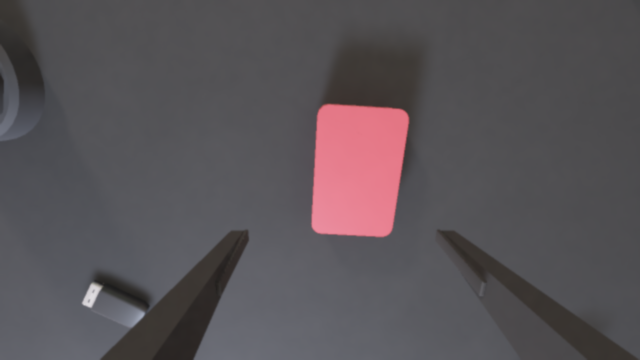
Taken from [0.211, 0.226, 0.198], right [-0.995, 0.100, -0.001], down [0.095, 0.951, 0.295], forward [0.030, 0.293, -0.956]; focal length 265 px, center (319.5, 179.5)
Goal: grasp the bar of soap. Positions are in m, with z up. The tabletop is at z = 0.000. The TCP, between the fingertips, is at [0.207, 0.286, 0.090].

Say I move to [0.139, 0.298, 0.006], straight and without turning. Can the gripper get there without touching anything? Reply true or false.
false
